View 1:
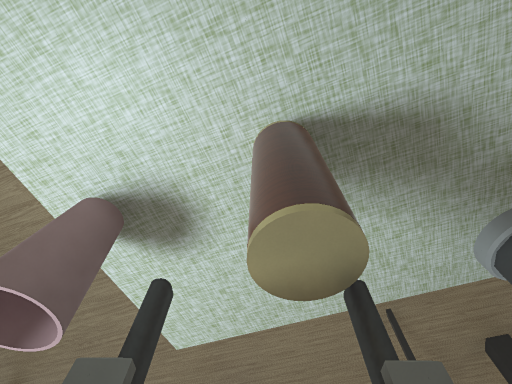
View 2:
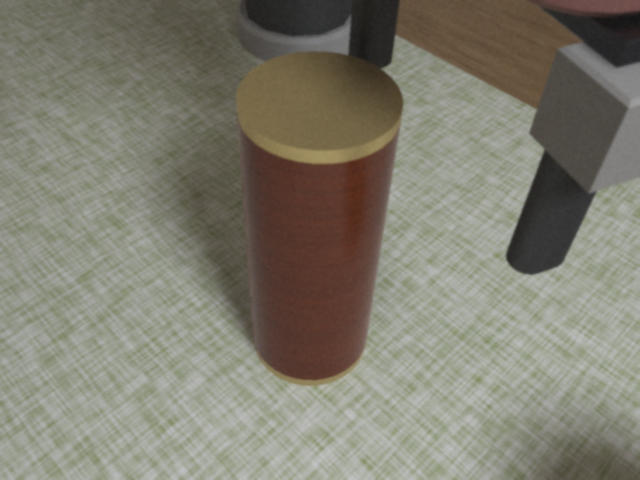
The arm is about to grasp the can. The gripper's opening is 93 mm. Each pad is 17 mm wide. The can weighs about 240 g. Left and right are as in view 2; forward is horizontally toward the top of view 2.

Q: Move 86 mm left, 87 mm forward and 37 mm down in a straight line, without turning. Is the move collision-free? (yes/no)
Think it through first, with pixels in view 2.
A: Path of the gripper's tip: (439, 148) to (214, 83)
Height above the table: 119 mm to 82 mm
After 49 mm, a finger hits the can at (381, 135).
Answer: no
